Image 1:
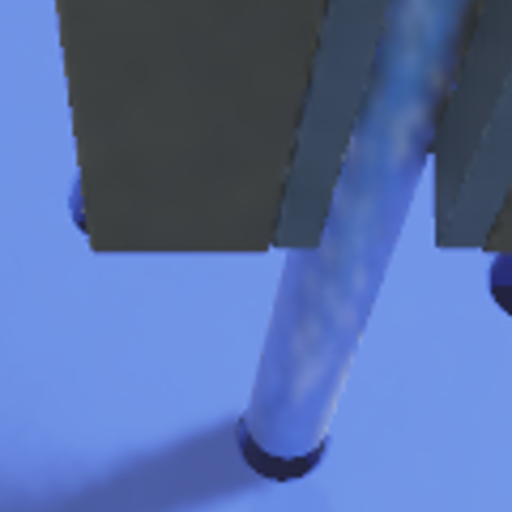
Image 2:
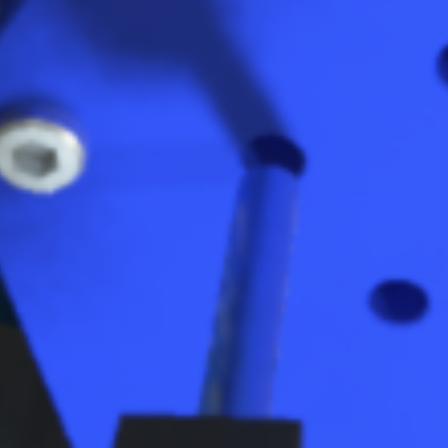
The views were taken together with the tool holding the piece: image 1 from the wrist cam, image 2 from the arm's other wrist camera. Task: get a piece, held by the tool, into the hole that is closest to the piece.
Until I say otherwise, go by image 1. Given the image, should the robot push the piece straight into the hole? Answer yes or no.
Yes. It's lined up and straight, so push it straight in.
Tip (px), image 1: (286, 420)
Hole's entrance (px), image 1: (282, 438)
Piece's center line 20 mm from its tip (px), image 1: (341, 246)
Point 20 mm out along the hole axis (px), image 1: (333, 274)
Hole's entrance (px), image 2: (272, 161)
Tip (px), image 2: (269, 185)
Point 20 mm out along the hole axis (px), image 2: (236, 387)
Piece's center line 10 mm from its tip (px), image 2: (252, 294)
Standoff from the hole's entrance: 2.5 mm
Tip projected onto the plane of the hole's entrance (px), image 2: (273, 161)
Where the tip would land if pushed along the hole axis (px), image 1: (281, 437)

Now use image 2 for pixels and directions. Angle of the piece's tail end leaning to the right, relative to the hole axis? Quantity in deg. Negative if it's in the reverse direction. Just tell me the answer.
0
